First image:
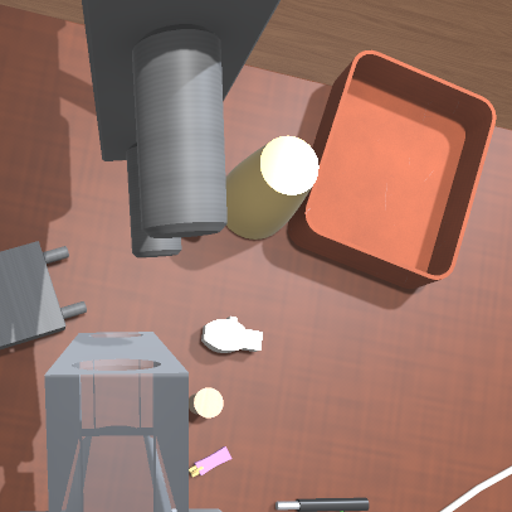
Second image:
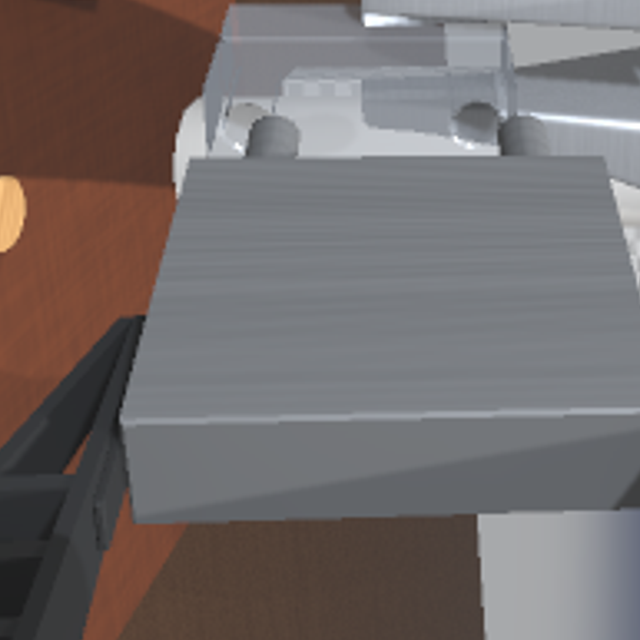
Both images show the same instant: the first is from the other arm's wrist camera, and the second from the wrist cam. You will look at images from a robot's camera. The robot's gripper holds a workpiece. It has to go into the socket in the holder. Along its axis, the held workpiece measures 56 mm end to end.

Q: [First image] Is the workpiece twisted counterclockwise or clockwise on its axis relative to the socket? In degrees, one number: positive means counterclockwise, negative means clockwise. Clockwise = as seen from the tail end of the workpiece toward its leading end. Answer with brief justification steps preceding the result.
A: Across its leading end, its midline runs from (137, 250) to (197, 246)
Matched to the socket, that would run from (137, 250) to (197, 246)
So it's rolled about 0°
Final answer: 0

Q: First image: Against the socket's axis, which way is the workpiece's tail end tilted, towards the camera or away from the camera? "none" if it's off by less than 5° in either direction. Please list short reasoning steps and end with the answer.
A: Leading end at (167, 248)
20 mm back along its center line: (157, 54)
If it were straight, that would be at (166, 54)
The difference has a component of 0.4 px towards the camera
At about 3.81 px/mm, that's 0.4 / 3.81 = 0.1 mm
Its tail end leans asin(0.1 / 20) = 0° that way
Final answer: none

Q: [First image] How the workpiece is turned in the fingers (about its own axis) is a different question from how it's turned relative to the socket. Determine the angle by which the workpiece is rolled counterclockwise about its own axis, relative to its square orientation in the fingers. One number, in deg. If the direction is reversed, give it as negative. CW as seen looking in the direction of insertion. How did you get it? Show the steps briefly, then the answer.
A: Across its leading end, its midline runs from (137, 250) to (197, 246)
Square in the fingers, that would run from (137, 250) to (197, 246)
So it's rolled about 0°
Final answer: 0

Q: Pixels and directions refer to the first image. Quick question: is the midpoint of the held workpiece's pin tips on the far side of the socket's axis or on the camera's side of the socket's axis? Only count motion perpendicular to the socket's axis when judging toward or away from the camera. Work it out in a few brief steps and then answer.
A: The first image: leading end at (167, 248), socket at (116, 346)
The second image: leading end at (399, 133), socket at (362, 126)
Let g be the gap along the axis, d the offset away from the first image's camera, and s the offset to the right in the first image
s ≈ 6.0 mm
In the first image it looks 10.7 mm out along the axis: 1.0 g + 0.1 d = 10.7
In the second image it looks 5.1 mm across the axis (right is positive): -1.0 d - 0.02 s = 5.1
Solving: g = 11.2 mm, d = -5.2 mm
Final answer: camera's side
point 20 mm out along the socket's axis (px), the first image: (113, 176)
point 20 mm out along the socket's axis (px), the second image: (357, 205)
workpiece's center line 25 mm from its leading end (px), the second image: (399, 253)
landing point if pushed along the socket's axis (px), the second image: (399, 92)
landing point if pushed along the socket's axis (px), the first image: (167, 350)
